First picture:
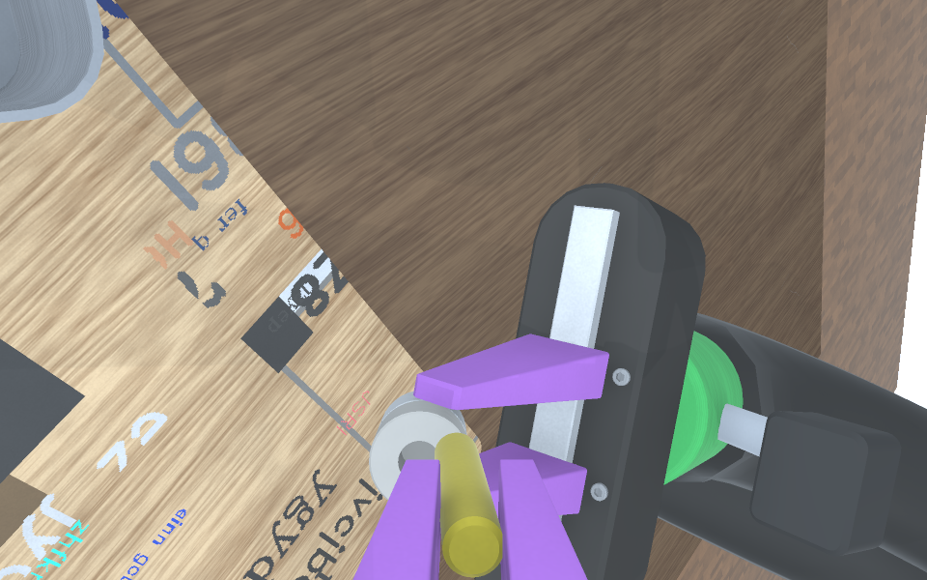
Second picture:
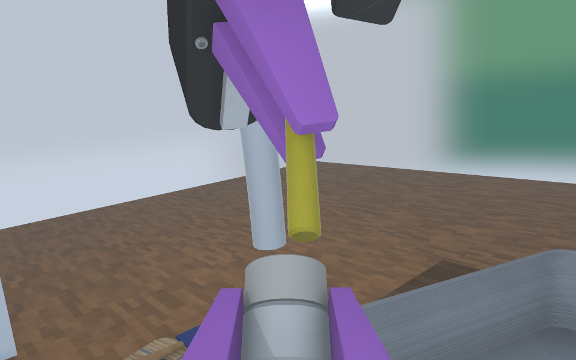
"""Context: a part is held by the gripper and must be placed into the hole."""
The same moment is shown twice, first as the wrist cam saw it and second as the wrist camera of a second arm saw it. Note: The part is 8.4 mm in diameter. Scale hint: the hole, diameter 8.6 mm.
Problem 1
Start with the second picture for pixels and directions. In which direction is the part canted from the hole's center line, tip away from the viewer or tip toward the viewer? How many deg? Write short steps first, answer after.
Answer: Tip at [304, 236]
30 mm back along its center line: [300, 139]
If it were straight, that would be at [301, 142]
The difference has a component of 3.1 px toward the viewer
At about 2.2 px/mm, that's 3.1 / 2.2 = 1.4 mm
Its rear end leans asin(1.4 / 30) = 3° that way, so its tip points away from the viewer
Final answer: Away, 3°
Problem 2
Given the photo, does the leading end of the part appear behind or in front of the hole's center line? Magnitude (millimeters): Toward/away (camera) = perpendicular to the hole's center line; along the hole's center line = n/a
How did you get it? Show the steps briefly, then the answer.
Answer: The second picture: tip at [304, 236], hole at [285, 269]
The first picture: tip at [455, 452], hole at [419, 461]
Let g be the gap along the axis, d the offset away from the second picture's camera, and s the offset to the right in the second picture
s ≈ 5.0 mm
In the second picture it looks 8.0 mm out along the axis: 0.93 g - 0.37 d + 0.01 s = 8.0
In the first picture it looks 6.8 mm across the axis (right is positive): -1.0 d + 0.08 s = 6.8
Solving: g = 6.0 mm, d = -6.4 mm
Final answer: In front, 6.4 mm
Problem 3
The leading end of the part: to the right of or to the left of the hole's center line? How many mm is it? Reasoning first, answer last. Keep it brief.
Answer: Tip at [304, 236], hole at [285, 269]
Gap along the axis ≈ 6.0 mm
Pushed straight in, it lands at [305, 259]
Its miss has a component of 20.0 px to the right
Scale that way ≈ 4.04 px/mm
Offset = 20.0 / 4.04 = 5.0 mm
Final answer: Right, 5.0 mm
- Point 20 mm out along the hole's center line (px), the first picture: [414, 496]
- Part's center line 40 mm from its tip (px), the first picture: [473, 545]
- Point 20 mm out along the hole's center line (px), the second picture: [285, 202]
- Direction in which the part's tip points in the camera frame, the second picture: [0.02, 0.86, -0.52]
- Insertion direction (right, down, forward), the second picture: [0.01, 0.83, -0.56]
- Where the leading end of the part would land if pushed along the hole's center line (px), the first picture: [455, 444]
